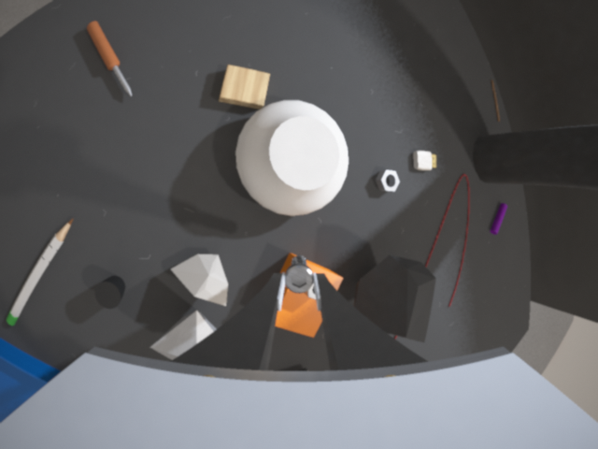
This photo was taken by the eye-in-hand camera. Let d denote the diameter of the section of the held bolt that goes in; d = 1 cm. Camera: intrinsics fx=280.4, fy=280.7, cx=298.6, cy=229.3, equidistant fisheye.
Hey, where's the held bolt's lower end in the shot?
(299, 262)
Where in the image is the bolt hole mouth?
(318, 289)
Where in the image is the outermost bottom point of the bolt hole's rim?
(318, 295)
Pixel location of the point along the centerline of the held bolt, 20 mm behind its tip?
(299, 270)
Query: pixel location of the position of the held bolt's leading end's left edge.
(291, 262)
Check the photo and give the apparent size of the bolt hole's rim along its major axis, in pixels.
14
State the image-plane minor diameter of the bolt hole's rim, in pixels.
12
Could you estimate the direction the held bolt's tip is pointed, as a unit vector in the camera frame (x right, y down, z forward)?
[0.00, -0.12, 0.99]
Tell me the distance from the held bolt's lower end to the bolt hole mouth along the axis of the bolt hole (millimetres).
11.6
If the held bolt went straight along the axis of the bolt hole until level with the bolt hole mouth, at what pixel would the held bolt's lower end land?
(293, 258)
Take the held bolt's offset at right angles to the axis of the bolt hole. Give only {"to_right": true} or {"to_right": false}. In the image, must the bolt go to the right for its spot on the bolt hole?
{"to_right": true}
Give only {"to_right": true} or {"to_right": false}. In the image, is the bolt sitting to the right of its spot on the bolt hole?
{"to_right": false}
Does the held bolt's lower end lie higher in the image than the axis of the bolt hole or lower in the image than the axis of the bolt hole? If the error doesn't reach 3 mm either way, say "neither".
Higher
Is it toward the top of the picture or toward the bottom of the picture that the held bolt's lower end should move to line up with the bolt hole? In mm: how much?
25.3 mm down
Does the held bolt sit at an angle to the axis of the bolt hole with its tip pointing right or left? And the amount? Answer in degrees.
20 degrees right
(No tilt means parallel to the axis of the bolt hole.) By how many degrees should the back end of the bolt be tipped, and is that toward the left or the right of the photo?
20°, toward the right.
